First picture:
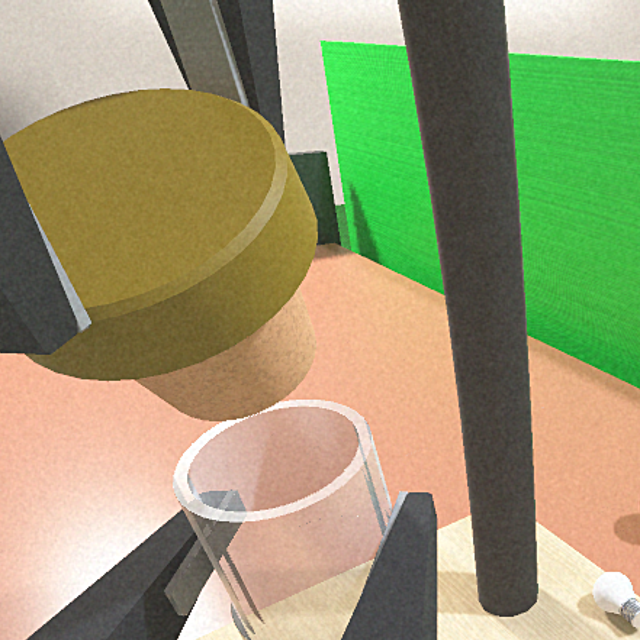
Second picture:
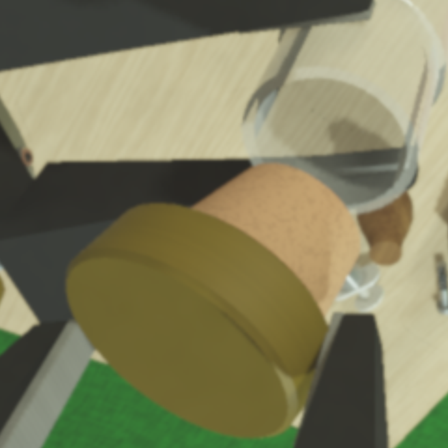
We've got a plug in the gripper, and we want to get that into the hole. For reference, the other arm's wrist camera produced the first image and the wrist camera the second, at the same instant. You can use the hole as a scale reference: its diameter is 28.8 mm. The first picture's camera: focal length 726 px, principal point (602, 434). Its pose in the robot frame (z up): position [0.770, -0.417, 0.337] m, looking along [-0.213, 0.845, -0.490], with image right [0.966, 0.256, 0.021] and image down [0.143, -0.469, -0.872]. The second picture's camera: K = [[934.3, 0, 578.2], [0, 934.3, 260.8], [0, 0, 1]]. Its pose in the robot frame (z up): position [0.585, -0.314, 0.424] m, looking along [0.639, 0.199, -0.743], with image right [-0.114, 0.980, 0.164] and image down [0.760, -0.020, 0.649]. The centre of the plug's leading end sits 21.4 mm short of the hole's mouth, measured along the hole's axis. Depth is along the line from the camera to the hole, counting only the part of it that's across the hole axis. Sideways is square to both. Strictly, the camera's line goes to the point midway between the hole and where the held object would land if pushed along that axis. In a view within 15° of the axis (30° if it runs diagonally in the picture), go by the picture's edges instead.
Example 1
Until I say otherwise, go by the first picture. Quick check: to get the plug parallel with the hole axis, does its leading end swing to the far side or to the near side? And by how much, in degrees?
17.9 deg to the near side

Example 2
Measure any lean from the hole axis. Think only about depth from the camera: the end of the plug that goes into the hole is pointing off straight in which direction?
Away from the camera

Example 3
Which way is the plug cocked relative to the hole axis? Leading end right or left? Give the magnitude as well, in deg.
10.5 deg right

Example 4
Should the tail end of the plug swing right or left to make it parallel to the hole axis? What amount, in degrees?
10.5 deg right
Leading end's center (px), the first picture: (239, 356)
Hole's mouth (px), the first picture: (275, 454)
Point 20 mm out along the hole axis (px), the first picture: (237, 359)
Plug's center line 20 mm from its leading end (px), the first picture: (171, 266)
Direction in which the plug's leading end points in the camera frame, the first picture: [0.02, 0.51, 0.86]
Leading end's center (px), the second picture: (299, 219)
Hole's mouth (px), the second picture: (331, 144)
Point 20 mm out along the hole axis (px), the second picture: (307, 207)
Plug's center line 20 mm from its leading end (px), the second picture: (230, 296)
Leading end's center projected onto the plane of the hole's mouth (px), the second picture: (325, 151)
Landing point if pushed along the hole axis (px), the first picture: (280, 460)

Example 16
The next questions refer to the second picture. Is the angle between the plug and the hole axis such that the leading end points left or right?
Right

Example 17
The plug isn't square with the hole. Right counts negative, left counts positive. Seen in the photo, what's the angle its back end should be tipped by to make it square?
-16.9°
